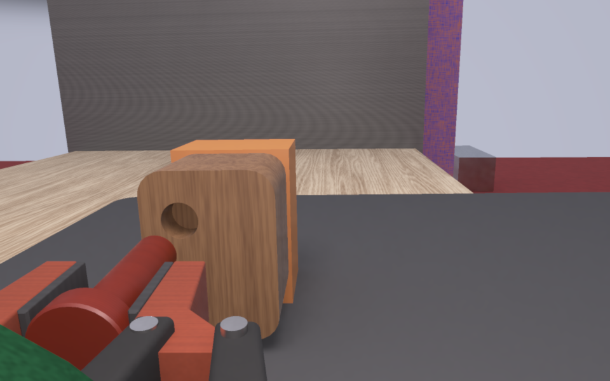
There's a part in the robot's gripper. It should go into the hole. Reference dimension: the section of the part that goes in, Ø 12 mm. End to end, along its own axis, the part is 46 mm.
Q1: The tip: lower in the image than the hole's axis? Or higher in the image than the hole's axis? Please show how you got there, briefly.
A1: Tip at (156, 254), hole at (179, 220)
Gap along the axis ≈ 23.2 mm
Pushed straight in, it lands at (181, 229)
Its miss has a component of 8.7 px down in the image
Scale that way ≈ 2.81 px/mm
Offset = 8.7 / 2.81 = 3.1 mm
Final answer: lower
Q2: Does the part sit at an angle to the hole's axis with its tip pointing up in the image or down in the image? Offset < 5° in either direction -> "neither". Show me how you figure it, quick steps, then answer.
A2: Tip at (156, 254)
30 mm back along its center line: (111, 308)
If it were straight, that would be at (105, 304)
The difference has a component of 4.0 px down in the image
At about 4.11 px/mm, that's 4.0 / 4.11 = 1.0 mm
Its rear end leans asin(1.0 / 30) = 2° that way, so its tip points up in the image
Final answer: neither
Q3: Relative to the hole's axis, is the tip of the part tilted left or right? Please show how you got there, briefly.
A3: Tip at (156, 254)
30 mm back along its center line: (111, 308)
If it were straight, that would be at (105, 304)
The difference has a component of 5.4 px right
At about 4.39 px/mm, that's 5.4 / 4.39 = 1.2 mm
Its rear end leans asin(1.2 / 30) = 2° that way, so its tip points left
Final answer: left
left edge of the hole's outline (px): (160, 220)
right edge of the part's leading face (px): (176, 254)
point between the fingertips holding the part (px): (128, 292)
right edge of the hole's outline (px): (198, 221)
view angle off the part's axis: 30°
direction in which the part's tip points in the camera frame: [0.00, -0.26, 0.97]
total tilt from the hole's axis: 3°
